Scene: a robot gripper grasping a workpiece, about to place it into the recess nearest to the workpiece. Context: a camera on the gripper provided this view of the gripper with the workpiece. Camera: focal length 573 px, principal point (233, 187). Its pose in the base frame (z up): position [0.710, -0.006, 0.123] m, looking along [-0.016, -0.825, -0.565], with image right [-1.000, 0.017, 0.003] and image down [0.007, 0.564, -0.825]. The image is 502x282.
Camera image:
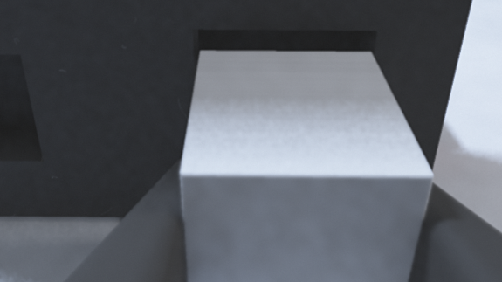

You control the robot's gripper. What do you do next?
It's lined up and straight, so guide it straight in.
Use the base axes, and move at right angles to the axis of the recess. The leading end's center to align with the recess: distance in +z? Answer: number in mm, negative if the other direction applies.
0
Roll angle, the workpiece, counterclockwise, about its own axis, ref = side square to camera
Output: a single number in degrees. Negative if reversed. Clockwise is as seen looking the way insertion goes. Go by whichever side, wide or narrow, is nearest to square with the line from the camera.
-8.8
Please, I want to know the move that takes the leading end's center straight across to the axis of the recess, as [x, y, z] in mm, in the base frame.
[-0.2, 0.0, 0.0]
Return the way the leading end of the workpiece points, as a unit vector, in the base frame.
[-0.03, -1.00, 0.00]
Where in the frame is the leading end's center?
(281, 126)
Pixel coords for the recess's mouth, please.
(280, 113)
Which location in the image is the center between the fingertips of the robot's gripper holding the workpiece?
(289, 181)
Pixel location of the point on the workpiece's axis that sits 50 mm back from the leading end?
(294, 233)
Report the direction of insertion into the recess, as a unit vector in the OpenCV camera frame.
[0.01, -0.56, 0.83]
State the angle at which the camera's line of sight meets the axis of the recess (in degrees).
27.2 degrees
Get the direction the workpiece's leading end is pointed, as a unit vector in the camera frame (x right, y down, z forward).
[0.01, -0.56, 0.83]
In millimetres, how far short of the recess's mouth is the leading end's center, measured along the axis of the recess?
9 mm
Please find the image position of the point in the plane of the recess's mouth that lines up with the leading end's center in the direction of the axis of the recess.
(279, 113)
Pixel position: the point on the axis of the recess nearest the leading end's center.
(281, 126)
